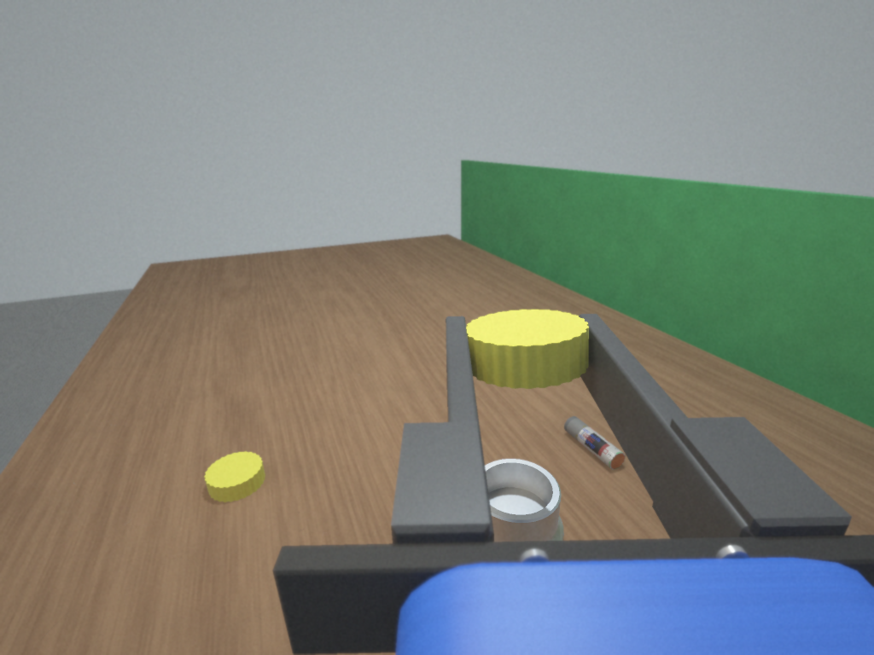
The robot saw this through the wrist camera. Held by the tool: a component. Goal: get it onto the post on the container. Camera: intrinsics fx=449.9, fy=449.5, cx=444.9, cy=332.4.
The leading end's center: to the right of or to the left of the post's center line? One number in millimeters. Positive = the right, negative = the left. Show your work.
Leading end at (526, 363), post at (515, 486)
Gap along the axis ≈ 69.2 mm
Pushed straight on, it lands at (517, 497)
Its miss has a component of 2.7 px to the right
Scale that way ≈ 2.18 px/mm
Offset = 2.7 / 2.18 = 1.2 mm
=> 1.2
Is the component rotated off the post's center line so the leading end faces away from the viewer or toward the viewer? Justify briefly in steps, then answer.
If it were straight, the component would be seen about 63° from end-on
It's seen about 68° from end-on
Its top leans 68 - 63 = 5° away from the viewer, so its leading end points toward the viewer
=> toward
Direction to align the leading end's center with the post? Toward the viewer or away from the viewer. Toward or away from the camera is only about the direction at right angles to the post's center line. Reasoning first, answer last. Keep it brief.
Leading end at (526, 363), post at (515, 486)
Gap along the axis ≈ 69.2 mm
Pushed straight on, it lands at (517, 497)
Its miss has a component of 10.3 px toward the viewer
Scale that way ≈ 1.53 px/mm
Offset = 10.3 / 1.53 = 6.7 mm
=> away
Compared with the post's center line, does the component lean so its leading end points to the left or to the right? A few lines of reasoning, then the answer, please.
Leading end at (526, 363)
10 mm back along its center line: (525, 340)
If it were straight, that would be at (527, 340)
The difference has a component of 2.3 px to the left
At about 2.6 px/mm, that's 2.3 / 2.6 = 0.9 mm
Its top leans asin(0.9 / 10) = 5° that way, so its leading end points to the right
=> right
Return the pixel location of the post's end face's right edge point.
(559, 492)
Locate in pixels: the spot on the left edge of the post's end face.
(473, 481)
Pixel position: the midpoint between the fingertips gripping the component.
(519, 340)
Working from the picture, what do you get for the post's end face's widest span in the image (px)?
87 px
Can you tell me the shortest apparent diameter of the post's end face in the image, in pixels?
60 px
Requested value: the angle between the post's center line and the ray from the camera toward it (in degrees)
48°
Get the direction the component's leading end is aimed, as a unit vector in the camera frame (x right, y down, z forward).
[0.08, 0.95, 0.30]
